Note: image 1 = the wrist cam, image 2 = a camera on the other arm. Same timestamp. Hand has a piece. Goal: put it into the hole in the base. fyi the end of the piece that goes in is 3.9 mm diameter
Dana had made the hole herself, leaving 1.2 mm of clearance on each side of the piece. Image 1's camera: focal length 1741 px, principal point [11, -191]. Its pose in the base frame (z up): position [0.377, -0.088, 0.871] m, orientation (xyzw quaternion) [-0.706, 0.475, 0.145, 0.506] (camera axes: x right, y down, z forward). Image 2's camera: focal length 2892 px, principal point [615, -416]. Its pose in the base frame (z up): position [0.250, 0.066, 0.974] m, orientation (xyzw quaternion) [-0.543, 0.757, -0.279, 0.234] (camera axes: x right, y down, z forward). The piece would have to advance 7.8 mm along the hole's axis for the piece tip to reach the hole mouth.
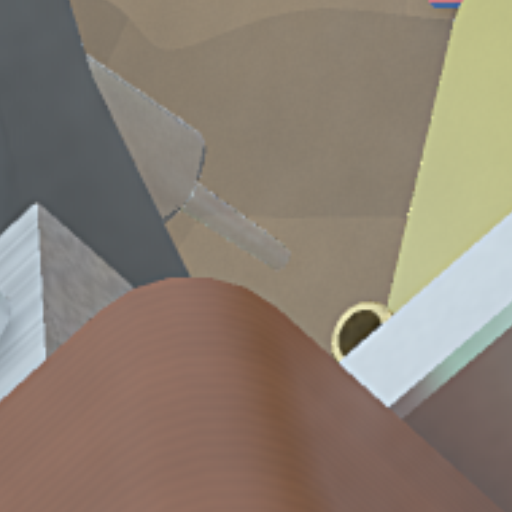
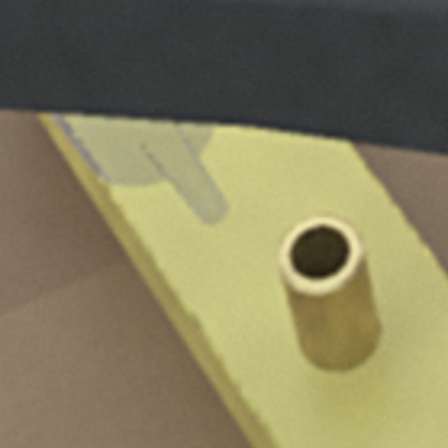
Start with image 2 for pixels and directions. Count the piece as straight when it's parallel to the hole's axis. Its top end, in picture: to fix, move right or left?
right
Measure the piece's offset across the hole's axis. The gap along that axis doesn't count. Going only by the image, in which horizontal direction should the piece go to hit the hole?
Rightward
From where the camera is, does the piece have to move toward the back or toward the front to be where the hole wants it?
front
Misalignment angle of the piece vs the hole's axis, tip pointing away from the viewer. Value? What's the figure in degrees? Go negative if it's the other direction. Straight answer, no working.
0
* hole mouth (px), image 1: [359, 334]
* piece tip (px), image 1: [281, 258]
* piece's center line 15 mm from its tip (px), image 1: [188, 195]
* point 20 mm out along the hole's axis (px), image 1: [253, 255]
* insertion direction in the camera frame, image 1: [0.68, 0.58, 0.45]
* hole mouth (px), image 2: [319, 252]
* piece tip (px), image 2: [213, 210]
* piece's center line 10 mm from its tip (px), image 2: [179, 163]
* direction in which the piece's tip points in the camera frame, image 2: [0.22, 0.61, 0.76]
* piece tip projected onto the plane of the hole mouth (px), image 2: [225, 251]
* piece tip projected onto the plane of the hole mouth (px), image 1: [320, 288]
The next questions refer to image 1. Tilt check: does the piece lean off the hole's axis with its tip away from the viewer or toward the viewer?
toward
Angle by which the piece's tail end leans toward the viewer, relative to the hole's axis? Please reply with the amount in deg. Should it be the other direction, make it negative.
-10
